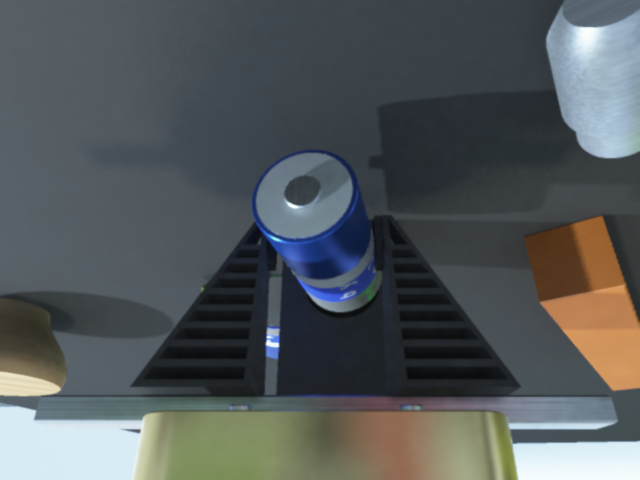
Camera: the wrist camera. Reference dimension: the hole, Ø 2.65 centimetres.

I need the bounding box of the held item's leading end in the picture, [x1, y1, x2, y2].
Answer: [305, 239, 382, 312]

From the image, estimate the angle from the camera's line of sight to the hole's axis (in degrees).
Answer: 24 degrees

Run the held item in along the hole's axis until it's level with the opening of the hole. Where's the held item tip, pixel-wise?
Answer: (343, 283)

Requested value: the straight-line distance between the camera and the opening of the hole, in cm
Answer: 16.0 cm

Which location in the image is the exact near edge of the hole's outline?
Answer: (341, 318)

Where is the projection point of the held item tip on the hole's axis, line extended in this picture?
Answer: (341, 271)

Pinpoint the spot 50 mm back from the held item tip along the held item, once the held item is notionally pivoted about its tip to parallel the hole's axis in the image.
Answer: (342, 184)

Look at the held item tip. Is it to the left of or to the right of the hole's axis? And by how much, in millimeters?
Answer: Right, 1 mm

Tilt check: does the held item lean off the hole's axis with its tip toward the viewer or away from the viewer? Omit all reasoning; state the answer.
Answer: Away

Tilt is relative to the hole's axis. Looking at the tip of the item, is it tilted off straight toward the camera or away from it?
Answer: Away

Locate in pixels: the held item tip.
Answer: (343, 274)

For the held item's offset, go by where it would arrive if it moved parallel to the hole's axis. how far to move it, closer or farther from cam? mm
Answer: farther, 1 mm

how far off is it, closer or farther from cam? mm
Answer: closer, 1 mm

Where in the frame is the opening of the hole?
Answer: (341, 281)

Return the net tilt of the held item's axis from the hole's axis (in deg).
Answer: 11 degrees
